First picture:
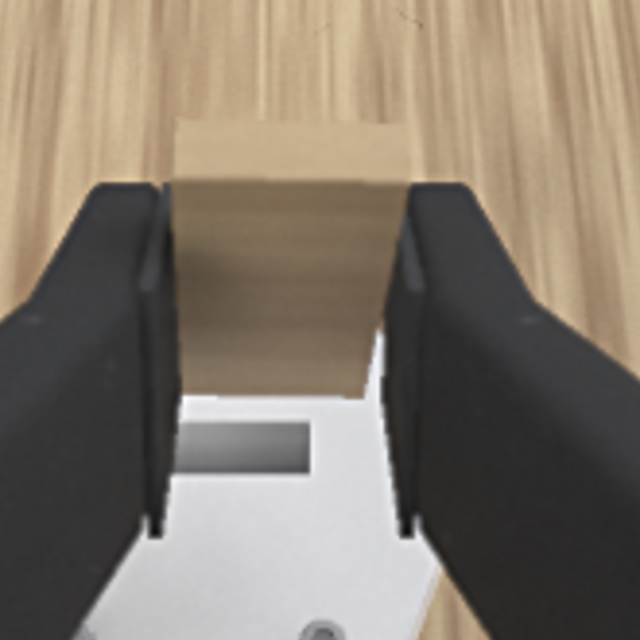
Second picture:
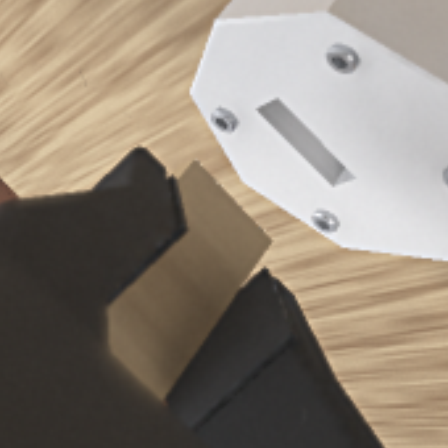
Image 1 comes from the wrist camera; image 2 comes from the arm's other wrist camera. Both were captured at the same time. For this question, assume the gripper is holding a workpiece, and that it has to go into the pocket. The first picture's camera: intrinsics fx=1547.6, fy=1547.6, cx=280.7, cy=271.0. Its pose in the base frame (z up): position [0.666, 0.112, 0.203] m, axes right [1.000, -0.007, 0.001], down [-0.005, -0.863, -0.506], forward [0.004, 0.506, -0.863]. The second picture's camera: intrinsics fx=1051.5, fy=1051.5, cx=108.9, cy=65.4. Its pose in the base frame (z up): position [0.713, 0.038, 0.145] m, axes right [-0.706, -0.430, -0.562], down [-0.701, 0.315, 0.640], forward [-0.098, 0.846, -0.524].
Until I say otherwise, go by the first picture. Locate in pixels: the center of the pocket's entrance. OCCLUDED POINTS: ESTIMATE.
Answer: (223, 447)
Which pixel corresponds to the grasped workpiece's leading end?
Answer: (273, 373)
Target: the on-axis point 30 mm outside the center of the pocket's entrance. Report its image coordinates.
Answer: (213, 326)
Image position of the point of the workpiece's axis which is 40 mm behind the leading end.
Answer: (288, 173)
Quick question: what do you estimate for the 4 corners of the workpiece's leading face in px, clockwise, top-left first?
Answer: (183, 347), (362, 349), (364, 399), (181, 396)
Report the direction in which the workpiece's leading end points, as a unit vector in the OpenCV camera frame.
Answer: [-0.04, 0.47, 0.88]
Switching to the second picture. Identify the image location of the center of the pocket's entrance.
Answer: (305, 143)
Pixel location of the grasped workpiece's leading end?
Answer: (225, 202)
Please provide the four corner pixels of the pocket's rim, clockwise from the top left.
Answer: (255, 109), (277, 97), (357, 178), (332, 187)
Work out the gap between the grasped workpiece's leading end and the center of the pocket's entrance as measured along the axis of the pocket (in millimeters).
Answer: 21 mm
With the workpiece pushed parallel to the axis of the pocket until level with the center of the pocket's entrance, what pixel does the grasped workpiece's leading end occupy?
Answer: (285, 118)
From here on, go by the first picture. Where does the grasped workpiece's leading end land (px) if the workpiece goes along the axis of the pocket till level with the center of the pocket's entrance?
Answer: (274, 453)
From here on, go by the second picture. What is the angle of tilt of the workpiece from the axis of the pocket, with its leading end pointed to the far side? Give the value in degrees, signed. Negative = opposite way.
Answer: 3
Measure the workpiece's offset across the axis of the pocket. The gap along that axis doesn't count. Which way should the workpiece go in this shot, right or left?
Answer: It should go right.
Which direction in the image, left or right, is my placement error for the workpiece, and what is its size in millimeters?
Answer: Left, 5 mm
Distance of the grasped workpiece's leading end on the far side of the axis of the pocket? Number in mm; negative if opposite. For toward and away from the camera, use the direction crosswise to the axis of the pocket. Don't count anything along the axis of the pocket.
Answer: -3
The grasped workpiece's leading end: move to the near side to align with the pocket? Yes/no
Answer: No
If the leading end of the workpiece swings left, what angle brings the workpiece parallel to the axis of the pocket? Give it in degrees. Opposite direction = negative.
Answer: 1
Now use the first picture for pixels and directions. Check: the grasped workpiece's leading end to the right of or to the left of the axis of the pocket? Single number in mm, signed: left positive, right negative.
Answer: -6
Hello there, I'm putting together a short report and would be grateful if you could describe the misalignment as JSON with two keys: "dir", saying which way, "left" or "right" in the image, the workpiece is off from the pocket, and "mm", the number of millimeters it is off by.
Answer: {"dir": "right", "mm": 6}
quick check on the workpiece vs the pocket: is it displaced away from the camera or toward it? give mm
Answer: toward the camera, 1 mm
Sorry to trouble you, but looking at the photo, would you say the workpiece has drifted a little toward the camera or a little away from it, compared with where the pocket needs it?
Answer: toward
